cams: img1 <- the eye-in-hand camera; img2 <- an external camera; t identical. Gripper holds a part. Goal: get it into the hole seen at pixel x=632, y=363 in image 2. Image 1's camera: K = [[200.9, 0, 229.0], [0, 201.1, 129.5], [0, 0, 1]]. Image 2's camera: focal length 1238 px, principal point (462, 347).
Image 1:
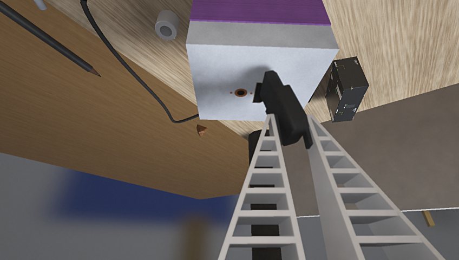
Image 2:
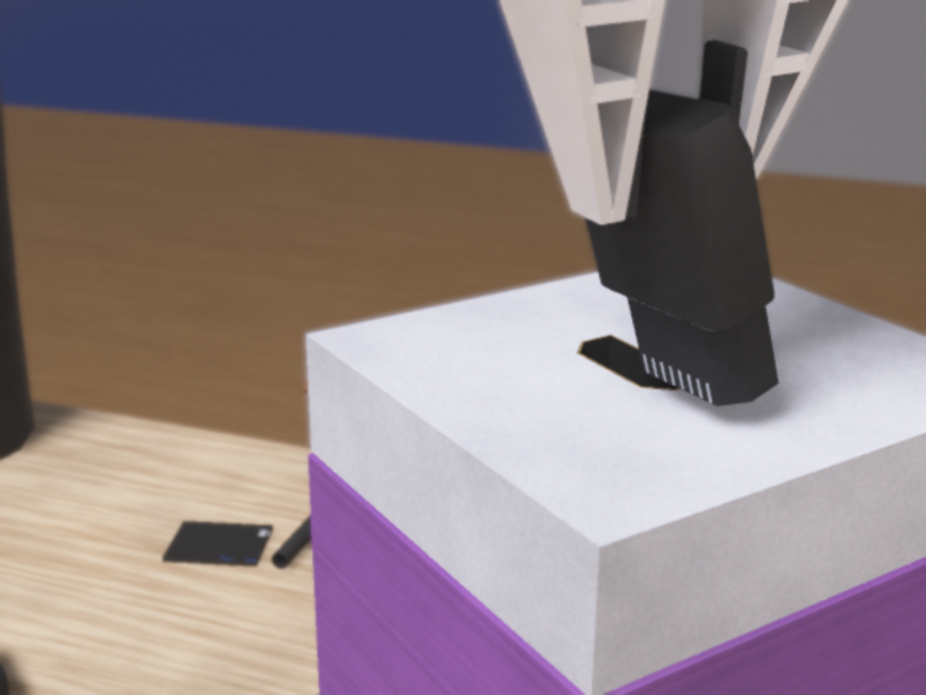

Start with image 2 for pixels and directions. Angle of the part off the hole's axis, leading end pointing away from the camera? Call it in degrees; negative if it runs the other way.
11
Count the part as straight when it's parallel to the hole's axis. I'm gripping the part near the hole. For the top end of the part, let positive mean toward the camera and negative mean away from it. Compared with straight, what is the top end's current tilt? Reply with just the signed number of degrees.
11
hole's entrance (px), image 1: (260, 93)
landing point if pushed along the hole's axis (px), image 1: (267, 76)
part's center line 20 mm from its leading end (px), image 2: (678, 263)
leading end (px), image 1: (268, 82)
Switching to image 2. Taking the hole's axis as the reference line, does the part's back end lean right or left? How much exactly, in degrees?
14 degrees left
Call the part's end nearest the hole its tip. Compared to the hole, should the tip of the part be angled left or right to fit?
Left.
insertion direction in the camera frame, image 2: [-0.01, 0.93, 0.38]
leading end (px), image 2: (701, 374)
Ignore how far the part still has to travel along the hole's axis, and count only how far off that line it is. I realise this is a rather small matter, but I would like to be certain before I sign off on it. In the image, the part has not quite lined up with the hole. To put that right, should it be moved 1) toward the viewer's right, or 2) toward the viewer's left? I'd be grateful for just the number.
2
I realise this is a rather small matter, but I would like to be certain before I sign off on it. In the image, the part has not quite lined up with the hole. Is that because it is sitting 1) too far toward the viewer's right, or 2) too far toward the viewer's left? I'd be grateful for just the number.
1
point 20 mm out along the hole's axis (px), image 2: (639, 250)
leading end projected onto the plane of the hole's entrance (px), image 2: (698, 405)
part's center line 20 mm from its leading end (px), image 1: (279, 104)
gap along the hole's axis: 5 mm
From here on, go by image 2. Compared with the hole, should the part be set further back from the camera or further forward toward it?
Further back
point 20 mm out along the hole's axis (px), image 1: (262, 114)
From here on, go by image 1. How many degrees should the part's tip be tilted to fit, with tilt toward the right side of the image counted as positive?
17°
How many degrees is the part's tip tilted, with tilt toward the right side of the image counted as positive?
-17°
